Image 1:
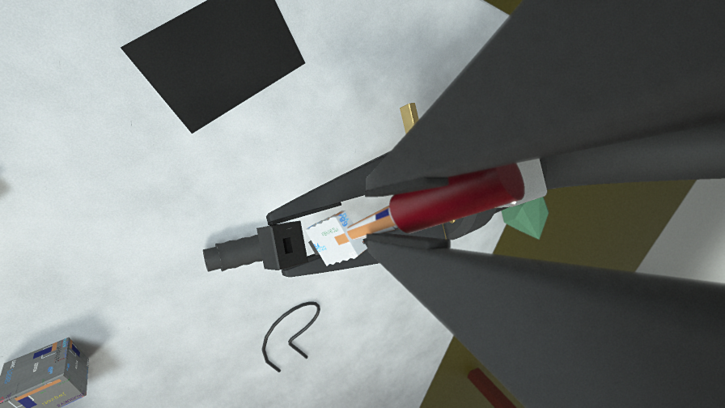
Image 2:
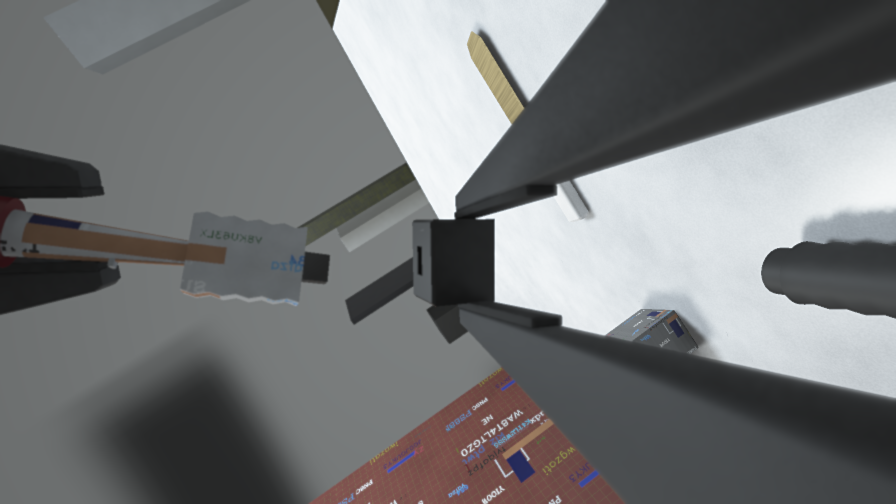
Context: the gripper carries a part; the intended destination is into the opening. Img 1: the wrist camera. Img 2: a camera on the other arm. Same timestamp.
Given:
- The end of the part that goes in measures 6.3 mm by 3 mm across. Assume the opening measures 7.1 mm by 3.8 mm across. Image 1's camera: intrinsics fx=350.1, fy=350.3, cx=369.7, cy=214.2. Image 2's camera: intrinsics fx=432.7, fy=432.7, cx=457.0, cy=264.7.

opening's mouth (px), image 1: [287, 245]
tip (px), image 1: [314, 246]
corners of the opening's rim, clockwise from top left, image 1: [282, 238], [290, 237], [293, 252], [285, 254]
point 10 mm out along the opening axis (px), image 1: [298, 245]
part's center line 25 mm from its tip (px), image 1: [348, 234]
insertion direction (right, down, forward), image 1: [-0.63, 0.08, 0.77]
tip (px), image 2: [328, 269]
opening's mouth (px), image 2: [419, 260]
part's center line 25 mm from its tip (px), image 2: [200, 254]
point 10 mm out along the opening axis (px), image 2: [379, 262]
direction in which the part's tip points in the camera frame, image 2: [0.91, 0.12, 0.40]
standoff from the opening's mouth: 21.8 mm
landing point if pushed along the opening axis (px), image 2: [420, 264]
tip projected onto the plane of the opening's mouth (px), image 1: [290, 247]

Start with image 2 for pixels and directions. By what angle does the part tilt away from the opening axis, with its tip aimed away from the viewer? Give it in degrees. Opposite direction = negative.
+2

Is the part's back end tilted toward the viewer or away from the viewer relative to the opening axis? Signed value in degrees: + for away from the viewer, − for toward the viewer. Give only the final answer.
-2

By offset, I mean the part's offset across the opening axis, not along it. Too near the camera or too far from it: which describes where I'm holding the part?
Too near the camera.

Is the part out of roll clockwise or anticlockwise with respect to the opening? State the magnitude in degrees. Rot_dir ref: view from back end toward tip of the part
anticlockwise, 18°

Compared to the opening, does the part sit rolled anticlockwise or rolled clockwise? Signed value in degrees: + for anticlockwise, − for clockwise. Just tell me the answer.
+18

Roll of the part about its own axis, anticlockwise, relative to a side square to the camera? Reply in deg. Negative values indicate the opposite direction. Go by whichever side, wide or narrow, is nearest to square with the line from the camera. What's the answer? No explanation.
+13

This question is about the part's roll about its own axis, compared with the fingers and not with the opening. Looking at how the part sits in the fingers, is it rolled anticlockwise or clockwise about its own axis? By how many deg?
anticlockwise, 25°

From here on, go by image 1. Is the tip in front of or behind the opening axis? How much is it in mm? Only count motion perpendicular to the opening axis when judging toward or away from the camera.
behind, 1.1 mm

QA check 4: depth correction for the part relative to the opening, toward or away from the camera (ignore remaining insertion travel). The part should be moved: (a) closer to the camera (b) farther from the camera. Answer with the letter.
a
